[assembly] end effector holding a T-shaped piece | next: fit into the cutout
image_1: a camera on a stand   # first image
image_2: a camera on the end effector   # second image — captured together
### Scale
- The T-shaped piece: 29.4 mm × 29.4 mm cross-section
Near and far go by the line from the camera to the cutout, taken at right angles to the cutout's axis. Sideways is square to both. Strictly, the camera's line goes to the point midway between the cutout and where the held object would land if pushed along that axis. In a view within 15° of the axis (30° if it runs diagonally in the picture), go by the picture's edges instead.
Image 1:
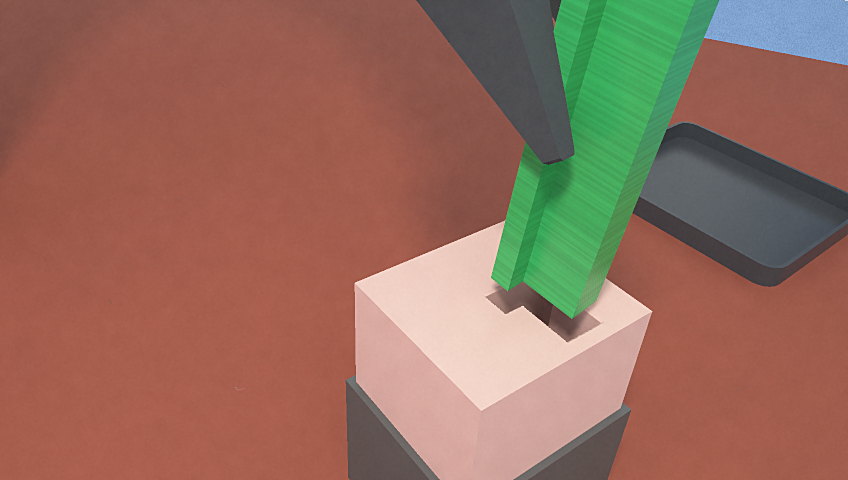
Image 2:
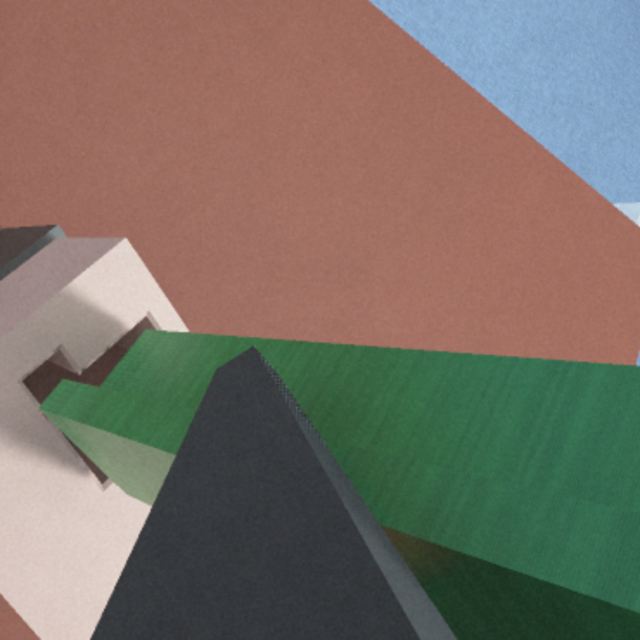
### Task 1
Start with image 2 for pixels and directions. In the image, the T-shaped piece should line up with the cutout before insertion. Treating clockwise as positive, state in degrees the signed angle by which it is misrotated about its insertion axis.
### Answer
-7°
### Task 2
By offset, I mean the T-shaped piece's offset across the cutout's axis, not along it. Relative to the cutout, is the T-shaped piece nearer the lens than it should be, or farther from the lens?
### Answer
Nearer
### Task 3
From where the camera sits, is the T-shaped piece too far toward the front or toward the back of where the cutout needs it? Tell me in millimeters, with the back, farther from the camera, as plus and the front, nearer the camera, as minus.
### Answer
-0.7 mm
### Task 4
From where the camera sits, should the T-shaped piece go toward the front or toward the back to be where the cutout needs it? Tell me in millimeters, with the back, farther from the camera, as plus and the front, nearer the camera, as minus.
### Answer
+0.7 mm
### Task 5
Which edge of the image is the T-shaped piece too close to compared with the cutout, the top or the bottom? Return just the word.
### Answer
bottom
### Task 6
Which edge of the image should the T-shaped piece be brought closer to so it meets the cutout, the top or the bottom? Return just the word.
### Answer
top
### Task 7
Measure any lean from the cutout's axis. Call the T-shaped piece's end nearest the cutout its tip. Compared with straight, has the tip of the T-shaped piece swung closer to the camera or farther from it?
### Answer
closer
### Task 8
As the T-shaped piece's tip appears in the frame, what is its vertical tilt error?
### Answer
Tip tilted down
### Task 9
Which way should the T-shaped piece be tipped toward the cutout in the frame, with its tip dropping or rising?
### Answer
rising
